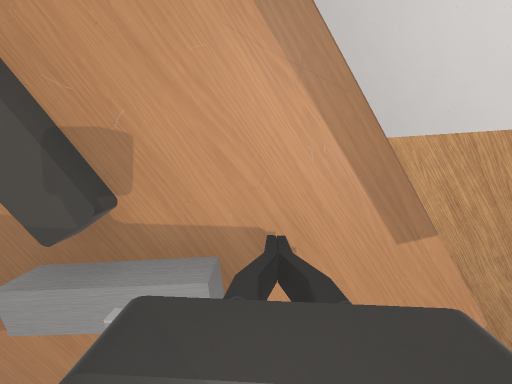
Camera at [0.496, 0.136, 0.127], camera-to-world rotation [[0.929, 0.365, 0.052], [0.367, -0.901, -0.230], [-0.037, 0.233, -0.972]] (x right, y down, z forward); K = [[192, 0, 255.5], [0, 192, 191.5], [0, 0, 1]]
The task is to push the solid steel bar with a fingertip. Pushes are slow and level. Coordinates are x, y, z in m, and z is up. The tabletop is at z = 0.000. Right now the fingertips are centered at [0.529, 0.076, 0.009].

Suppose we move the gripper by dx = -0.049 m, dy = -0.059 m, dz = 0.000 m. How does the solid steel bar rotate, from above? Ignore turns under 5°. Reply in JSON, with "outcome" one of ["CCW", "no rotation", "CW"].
{"outcome": "CW"}

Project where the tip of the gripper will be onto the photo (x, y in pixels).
[182, 293]

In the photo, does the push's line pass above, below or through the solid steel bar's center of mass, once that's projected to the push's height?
Below it
